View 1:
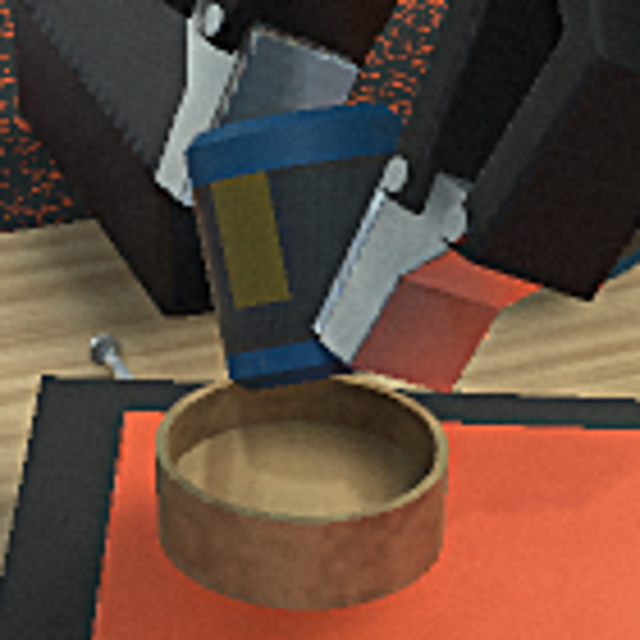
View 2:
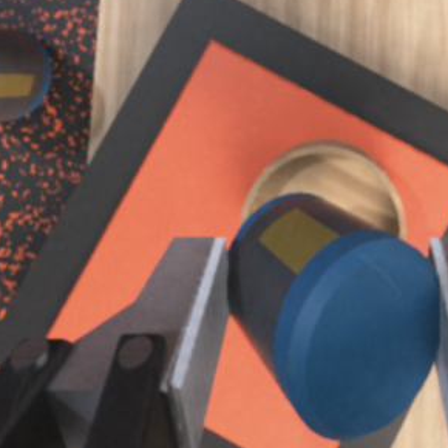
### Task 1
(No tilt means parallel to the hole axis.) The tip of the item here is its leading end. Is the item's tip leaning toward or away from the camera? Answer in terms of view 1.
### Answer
It's leaning toward the camera.
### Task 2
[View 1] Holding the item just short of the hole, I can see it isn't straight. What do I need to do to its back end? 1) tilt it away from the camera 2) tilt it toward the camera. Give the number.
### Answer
2
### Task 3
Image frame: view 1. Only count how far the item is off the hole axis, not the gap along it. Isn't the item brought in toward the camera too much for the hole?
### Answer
Yes
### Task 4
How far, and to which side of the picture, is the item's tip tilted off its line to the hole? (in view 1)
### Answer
12° to the right
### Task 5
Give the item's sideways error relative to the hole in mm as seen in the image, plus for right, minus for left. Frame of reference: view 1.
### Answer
+5.1 mm
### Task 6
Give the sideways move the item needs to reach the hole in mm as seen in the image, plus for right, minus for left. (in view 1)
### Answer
-5.1 mm
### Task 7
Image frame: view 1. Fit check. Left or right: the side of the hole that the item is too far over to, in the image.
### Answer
Right
